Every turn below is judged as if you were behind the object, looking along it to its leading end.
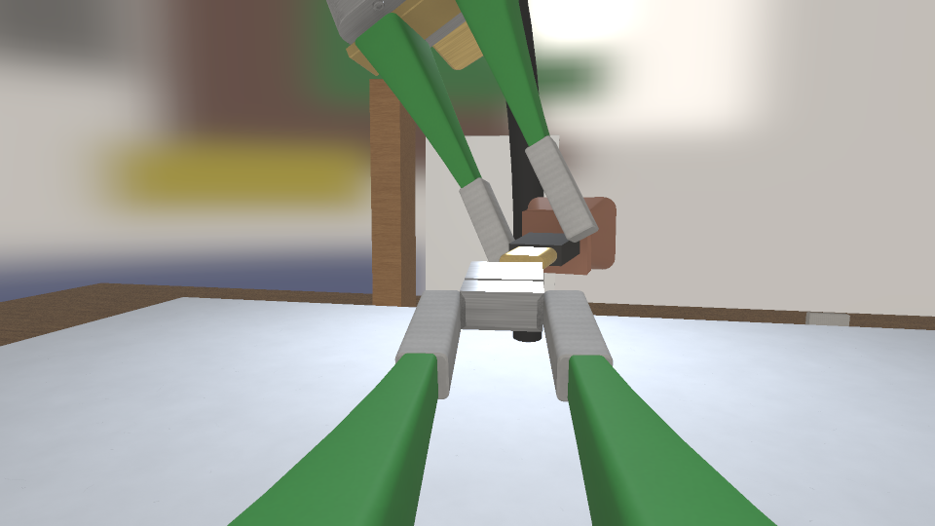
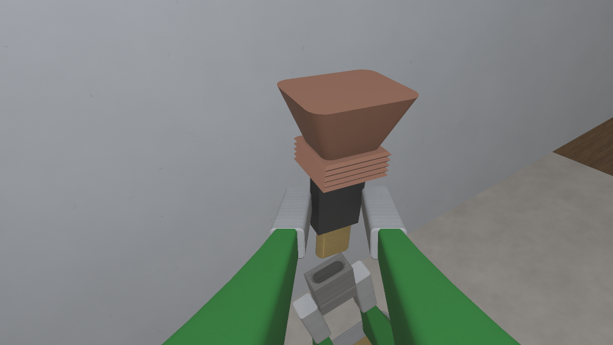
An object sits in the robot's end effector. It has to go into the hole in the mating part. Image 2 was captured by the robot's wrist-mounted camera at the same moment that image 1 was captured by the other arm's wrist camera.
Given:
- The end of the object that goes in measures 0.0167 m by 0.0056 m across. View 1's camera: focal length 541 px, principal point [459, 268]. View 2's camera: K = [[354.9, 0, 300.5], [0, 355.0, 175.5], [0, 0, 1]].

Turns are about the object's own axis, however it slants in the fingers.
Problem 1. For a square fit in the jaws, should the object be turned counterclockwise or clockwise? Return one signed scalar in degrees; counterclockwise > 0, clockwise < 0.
-29
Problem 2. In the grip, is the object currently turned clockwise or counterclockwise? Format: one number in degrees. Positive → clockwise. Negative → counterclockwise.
-29
